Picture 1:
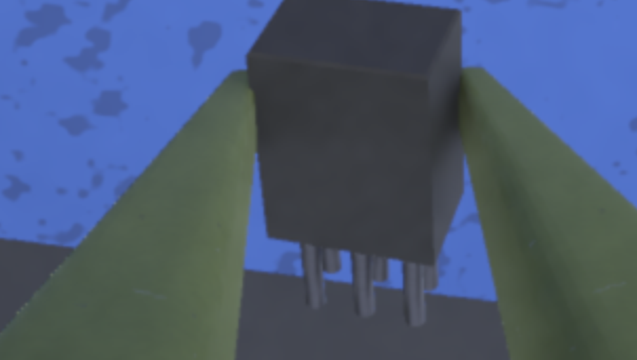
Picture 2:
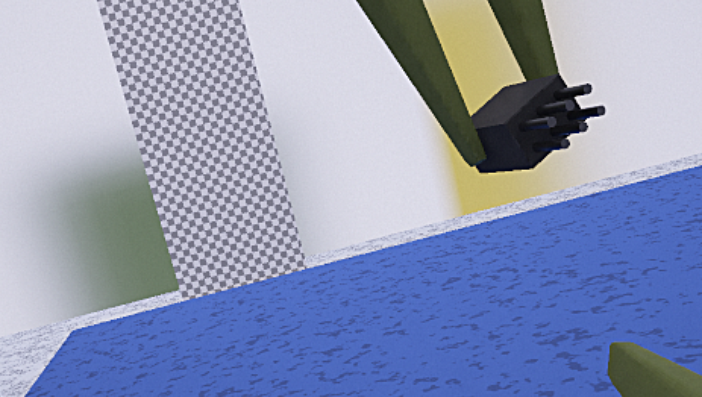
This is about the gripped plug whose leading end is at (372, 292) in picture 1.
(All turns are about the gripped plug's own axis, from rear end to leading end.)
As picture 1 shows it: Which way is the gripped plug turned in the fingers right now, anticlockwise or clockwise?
clockwise

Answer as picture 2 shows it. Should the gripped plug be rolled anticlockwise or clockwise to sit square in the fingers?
clockwise

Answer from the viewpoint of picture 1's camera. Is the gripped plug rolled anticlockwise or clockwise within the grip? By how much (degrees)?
19 degrees clockwise
